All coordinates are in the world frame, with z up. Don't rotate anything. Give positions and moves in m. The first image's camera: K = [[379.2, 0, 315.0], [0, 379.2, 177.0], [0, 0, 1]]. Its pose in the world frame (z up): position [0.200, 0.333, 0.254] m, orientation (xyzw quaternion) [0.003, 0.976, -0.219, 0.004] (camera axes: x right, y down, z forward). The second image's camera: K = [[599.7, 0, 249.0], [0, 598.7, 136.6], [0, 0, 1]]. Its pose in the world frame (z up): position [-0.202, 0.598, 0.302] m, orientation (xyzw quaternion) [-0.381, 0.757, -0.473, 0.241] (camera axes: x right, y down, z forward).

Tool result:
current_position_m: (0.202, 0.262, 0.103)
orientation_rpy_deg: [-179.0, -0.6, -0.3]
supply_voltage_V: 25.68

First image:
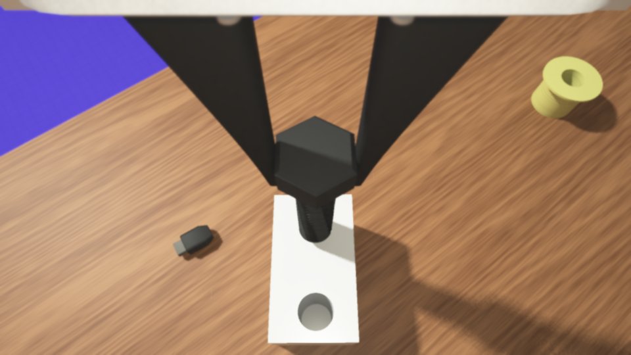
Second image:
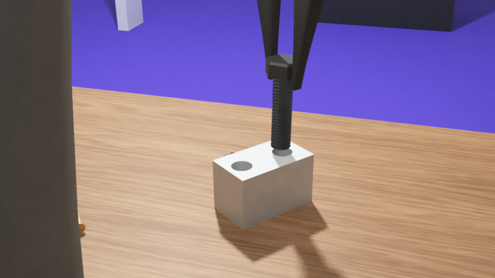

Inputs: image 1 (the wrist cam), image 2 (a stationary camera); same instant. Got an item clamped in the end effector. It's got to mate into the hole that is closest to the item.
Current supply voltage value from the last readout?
25.68 V
